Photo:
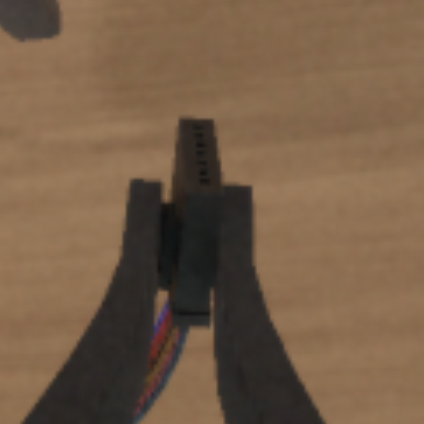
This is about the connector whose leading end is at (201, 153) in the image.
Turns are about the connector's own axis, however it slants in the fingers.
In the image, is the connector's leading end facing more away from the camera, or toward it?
Toward
